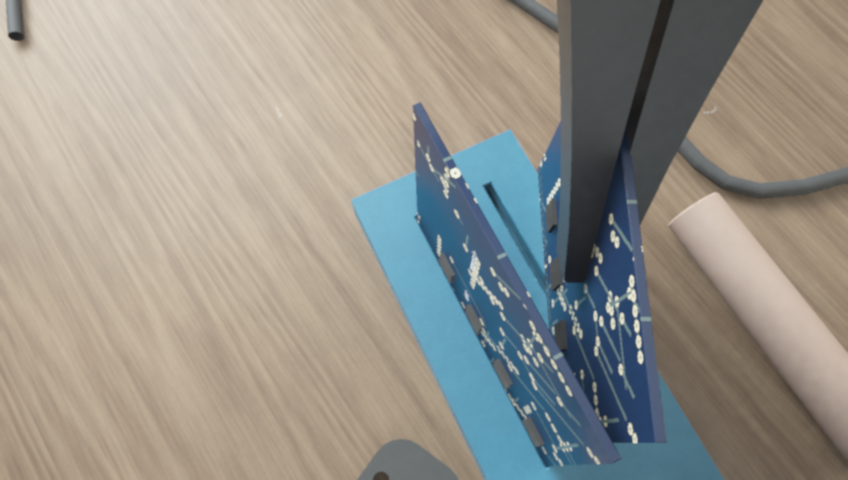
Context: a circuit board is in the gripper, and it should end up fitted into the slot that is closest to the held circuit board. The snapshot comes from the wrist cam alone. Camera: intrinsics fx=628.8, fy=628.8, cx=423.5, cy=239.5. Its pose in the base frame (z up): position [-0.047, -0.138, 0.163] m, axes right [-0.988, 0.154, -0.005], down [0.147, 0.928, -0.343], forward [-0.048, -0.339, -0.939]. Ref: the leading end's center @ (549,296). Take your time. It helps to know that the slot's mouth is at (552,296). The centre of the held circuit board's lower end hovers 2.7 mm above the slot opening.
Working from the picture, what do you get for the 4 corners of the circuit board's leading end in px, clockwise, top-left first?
(537,174), (543,174), (563,436), (556,436)
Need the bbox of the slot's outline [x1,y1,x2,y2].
[484, 184, 629, 425]
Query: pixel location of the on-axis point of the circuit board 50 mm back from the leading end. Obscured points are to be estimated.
(613,231)
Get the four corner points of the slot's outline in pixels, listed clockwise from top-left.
(484,187), (492,184), (629,420), (620,425)
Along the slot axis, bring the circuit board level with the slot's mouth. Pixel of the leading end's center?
(547,299)
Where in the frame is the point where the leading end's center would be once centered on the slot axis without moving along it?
(554,293)
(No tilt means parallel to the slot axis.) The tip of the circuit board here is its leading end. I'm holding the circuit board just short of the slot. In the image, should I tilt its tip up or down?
Down
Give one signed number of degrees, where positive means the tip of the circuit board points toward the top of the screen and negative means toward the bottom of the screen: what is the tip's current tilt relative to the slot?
2
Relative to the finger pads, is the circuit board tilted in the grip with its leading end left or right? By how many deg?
left, 1 deg
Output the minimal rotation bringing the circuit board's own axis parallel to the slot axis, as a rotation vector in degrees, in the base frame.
[2, 1, 0]
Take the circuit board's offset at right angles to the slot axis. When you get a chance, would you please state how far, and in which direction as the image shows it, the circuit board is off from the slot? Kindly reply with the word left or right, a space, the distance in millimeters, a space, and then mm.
left 1.2 mm
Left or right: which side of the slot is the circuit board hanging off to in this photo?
left
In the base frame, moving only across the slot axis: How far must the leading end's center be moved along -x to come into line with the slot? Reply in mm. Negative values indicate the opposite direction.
+1.3
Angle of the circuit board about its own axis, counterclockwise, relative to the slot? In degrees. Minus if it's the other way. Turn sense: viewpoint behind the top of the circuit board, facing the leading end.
-25
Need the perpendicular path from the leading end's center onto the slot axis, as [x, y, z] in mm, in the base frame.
[-1.3, -0.6, 0.0]
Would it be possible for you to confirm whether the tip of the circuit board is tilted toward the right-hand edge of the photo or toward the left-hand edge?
It is tilted toward the left-hand edge.
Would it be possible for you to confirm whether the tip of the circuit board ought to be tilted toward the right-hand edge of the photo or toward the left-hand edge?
It ought to be tilted toward the right-hand edge.
